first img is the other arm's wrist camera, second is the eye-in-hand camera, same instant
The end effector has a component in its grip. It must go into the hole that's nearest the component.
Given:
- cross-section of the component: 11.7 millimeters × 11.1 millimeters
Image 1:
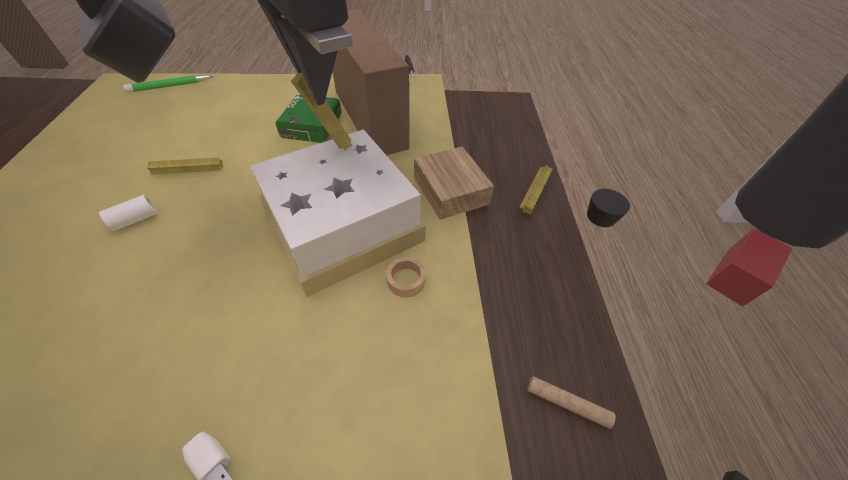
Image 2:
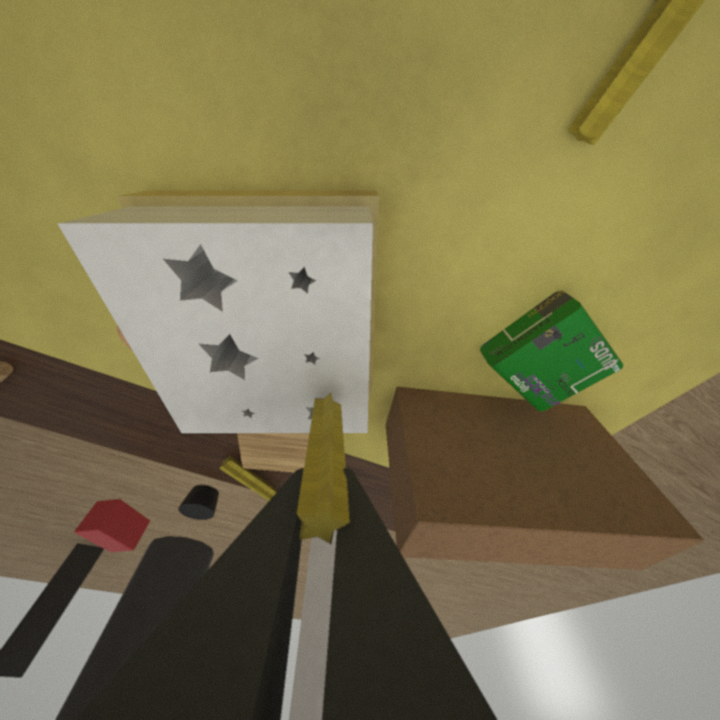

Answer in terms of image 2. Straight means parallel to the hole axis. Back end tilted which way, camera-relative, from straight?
Toward the camera.
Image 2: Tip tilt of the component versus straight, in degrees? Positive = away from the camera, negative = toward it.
+21°
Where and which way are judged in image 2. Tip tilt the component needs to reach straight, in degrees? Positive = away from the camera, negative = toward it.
-21°
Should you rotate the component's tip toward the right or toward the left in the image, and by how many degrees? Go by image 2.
Toward the right, 2°
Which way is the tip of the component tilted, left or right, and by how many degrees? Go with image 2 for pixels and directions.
Left, 2 degrees
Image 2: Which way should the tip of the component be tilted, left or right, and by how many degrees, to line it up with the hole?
Right, 2 degrees
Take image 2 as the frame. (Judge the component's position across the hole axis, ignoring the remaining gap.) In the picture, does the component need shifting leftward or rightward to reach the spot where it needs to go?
It needs shifting leftward.
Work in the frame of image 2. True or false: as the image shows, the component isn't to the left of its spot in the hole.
True
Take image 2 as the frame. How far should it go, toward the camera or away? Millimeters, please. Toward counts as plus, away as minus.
-9.7 mm
